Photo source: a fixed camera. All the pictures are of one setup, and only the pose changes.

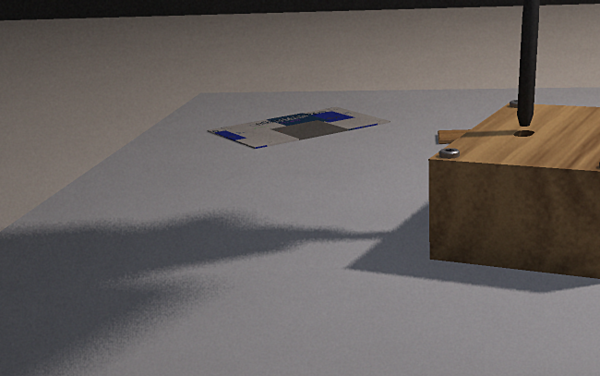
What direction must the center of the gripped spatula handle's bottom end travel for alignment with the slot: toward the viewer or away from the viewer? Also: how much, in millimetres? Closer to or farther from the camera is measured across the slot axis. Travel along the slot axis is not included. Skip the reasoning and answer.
2.6 mm toward

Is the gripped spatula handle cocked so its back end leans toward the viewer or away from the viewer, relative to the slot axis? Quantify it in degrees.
6° away
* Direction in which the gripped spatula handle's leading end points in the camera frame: [0.00, 0.96, 0.27]

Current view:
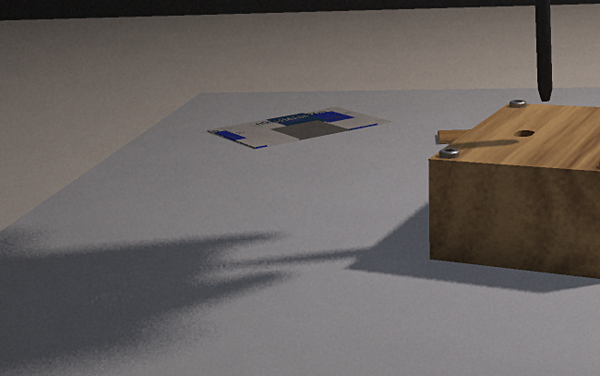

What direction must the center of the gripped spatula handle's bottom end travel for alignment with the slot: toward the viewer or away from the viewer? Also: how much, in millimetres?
8.4 mm away

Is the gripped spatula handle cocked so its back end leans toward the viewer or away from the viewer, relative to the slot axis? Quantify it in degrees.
1° toward
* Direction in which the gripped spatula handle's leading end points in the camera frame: [0.11, 0.93, 0.36]

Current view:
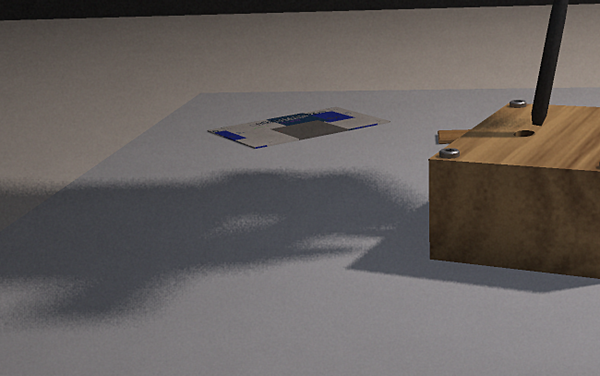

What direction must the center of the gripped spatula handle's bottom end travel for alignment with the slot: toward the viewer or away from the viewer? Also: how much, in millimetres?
1.1 mm away

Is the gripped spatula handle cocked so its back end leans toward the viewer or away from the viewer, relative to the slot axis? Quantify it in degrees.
14° away
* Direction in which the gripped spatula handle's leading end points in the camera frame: [-0.16, 0.98, 0.15]

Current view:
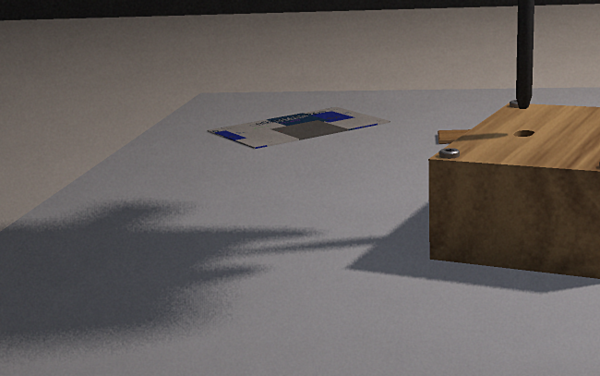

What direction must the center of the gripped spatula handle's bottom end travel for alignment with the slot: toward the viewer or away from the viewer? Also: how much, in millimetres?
0.2 mm toward

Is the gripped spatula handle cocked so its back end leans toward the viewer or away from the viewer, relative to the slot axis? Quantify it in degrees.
0°
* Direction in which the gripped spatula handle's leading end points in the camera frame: [0.05, 0.93, 0.36]
